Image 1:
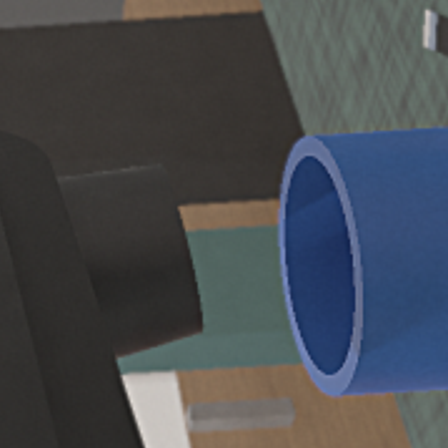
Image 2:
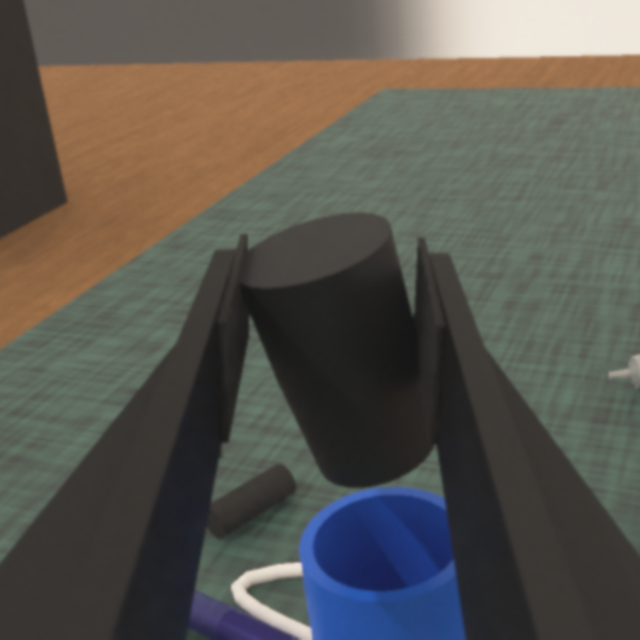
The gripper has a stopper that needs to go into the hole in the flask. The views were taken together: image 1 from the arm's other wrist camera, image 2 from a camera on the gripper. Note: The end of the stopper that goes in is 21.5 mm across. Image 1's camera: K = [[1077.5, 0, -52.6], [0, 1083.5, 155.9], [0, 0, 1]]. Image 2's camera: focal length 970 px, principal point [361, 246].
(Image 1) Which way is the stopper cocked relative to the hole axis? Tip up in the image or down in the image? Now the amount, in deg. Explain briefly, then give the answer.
Tip at [180, 247]
10 mm back along its center line: [89, 267]
If it were straight, that would be at [87, 253]
The difference has a component of 14.4 px down in the image
At about 9.34 px/mm, that's 14.4 / 9.34 = 1.5 mm
Its rear end leans asin(1.5 / 10) = 9° that way, so its tip points up in the image
So: 9° up
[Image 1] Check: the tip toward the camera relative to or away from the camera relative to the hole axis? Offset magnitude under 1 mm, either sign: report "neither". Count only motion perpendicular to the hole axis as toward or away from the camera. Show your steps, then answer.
Image 1: tip at [180, 247], hole at [316, 264]
Image 2: tip at [377, 448], hole at [386, 539]
Let g be the gap along the axis, d the offset away from image 1's camera, and s the offset downward in image 1
s ≈ -2.6 mm
In image 1 it looks 13.6 mm out along the axis: 0.96 g + 0.29 d = 13.6
In image 2 it looks 0.1 mm across the axis (right is positive): -0.51 d - 0.86 s = 0.1
Solving: g = 12.9 mm, d = 4.2 mm
So: Away
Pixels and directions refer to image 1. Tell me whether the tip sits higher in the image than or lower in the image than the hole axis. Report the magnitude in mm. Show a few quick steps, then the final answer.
Tip at [180, 247], hole at [316, 264]
Gap along the axis ≈ 13.0 mm
Pushed straight in, it lands at [301, 240]
Its miss has a component of 25.0 px up in the image
Scale that way ≈ 9.61 px/mm
Offset = 25.0 / 9.61 = 2.6 mm
So: 2.6 mm higher
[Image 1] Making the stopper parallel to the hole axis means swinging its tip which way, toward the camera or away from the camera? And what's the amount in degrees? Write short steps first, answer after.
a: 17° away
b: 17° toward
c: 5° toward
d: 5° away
If it were straight, the stopper would be seen about 80° from end-on
It's seen about 85° from end-on
Its rear end leans 85 - 80 = 5° away from the camera, so its tip points toward the camera
So: d
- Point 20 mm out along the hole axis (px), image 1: [122, 276]
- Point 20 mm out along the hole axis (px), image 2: [374, 426]
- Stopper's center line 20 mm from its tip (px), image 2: [340, 335]
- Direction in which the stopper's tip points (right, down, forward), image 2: [0.27, 0.89, 0.37]
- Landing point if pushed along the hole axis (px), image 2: [384, 518]
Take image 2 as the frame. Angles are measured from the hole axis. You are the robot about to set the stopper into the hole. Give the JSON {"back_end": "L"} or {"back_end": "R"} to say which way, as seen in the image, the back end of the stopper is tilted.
{"back_end": "L"}
